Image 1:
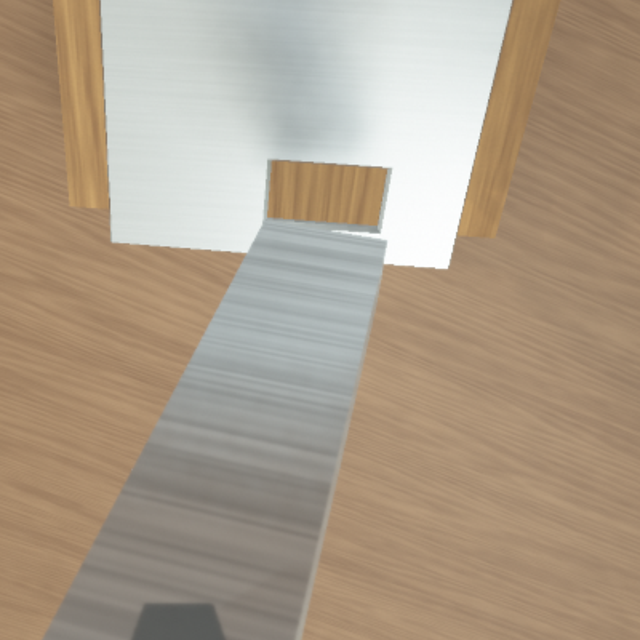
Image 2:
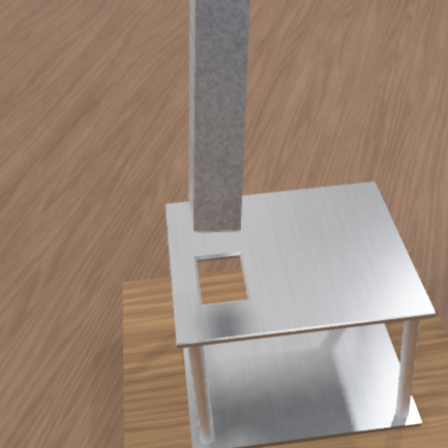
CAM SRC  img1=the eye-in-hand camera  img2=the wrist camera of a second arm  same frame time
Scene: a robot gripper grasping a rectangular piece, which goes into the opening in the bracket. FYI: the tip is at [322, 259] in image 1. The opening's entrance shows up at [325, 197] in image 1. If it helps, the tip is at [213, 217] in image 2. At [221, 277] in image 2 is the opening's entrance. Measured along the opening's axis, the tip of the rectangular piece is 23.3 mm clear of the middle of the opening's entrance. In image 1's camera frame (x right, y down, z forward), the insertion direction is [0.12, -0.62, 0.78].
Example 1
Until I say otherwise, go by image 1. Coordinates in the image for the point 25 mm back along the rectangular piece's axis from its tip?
[298, 323]

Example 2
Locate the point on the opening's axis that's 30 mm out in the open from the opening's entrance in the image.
[326, 277]

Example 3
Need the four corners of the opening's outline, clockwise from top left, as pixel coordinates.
[271, 162], [387, 170], [377, 230], [266, 222]

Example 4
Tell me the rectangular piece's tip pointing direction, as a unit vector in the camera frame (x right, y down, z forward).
[0.28, -0.50, 0.82]

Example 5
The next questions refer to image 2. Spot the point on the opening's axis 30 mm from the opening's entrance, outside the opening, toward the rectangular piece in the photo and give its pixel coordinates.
[214, 200]

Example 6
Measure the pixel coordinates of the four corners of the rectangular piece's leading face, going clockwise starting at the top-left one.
[192, 204], [229, 204], [236, 232], [197, 232]

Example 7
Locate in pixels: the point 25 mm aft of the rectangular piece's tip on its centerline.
[215, 140]

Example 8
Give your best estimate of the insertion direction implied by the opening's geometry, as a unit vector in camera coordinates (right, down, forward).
[0.04, 0.76, 0.65]

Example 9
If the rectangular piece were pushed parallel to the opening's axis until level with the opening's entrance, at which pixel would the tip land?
[219, 276]

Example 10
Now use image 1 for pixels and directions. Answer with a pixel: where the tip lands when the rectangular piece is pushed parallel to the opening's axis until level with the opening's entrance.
[322, 199]

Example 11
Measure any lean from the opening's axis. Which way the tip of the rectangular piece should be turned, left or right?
It should be turned to the left.

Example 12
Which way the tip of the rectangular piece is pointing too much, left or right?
It points too much to the right.

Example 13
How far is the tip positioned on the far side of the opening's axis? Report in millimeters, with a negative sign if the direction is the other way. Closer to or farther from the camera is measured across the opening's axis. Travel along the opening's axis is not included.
+1

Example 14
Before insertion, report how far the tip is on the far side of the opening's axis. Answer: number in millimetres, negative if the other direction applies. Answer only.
+1

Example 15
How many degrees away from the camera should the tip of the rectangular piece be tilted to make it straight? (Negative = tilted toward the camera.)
-8°
